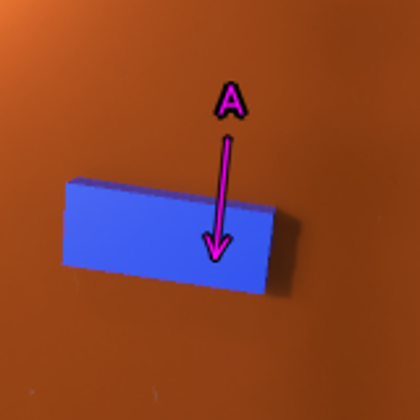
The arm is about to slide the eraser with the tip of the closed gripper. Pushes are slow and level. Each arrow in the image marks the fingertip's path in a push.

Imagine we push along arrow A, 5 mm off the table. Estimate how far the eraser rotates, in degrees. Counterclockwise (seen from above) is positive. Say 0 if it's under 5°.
-40
